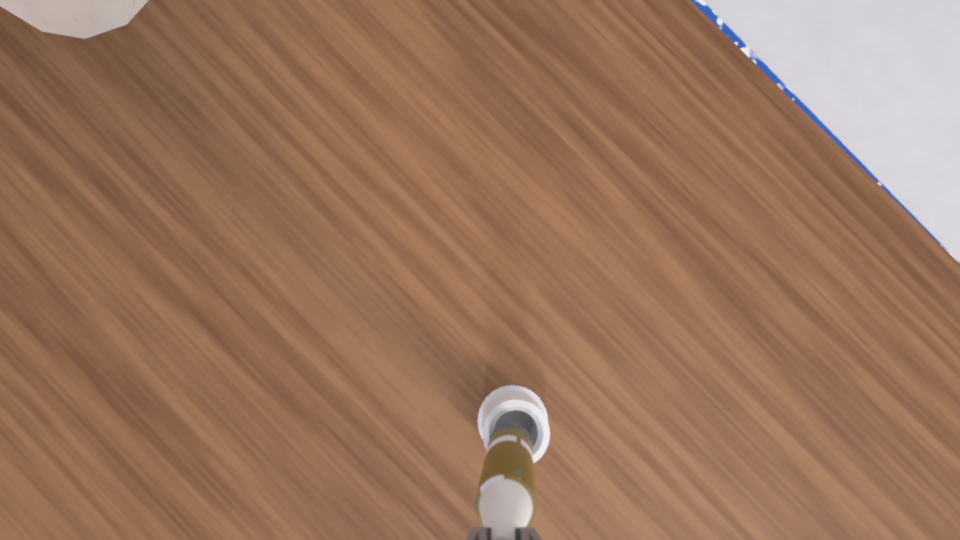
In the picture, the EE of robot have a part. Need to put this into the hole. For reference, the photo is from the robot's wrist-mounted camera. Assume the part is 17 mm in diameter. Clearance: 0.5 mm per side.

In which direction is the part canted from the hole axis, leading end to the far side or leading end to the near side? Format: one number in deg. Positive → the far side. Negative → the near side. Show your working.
If it were straight, the part would be seen about 16° from end-on
It's seen about 15° from end-on
Its tail end leans 16 - 15 = 1° to the near side, so its leading end points to the far side
Final answer: 1
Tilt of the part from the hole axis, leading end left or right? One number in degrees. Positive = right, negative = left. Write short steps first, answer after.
Leading end at (510, 443)
50 mm back along its center line: (506, 489)
If it were straight, that would be at (520, 490)
The difference has a component of 13.0 px left
At about 3.37 px/mm, that's 13.0 / 3.37 = 3.9 mm
Its tail end leans asin(3.9 / 50) = 4° that way, so its leading end points right
Final answer: 4
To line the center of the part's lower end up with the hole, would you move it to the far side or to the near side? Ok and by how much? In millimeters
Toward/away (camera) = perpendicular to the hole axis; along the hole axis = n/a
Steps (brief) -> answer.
Leading end at (510, 443), hole at (516, 433)
Gap along the axis ≈ 2.4 mm
Pushed straight in, it lands at (510, 441)
Its miss has a component of 6.1 px to the far side
Scale that way ≈ 2.54 px/mm
Offset = 6.1 / 2.54 = 2.4 mm
Final answer: near side, 2.4 mm
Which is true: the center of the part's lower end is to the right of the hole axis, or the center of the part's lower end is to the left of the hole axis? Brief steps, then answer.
Leading end at (510, 443), hole at (516, 433)
Gap along the axis ≈ 2.4 mm
Pushed straight in, it lands at (510, 441)
Its miss has a component of 7.8 px left
Scale that way ≈ 2.5 px/mm
Offset = 7.8 / 2.5 = 3.1 mm
Final answer: left
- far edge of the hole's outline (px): (521, 455)
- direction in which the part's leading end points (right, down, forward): [0.07, 0.06, 1.00]
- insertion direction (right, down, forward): [-0.01, 0.05, 1.00]
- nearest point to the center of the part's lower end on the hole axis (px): (516, 435)
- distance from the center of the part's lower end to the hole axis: 3.9 mm
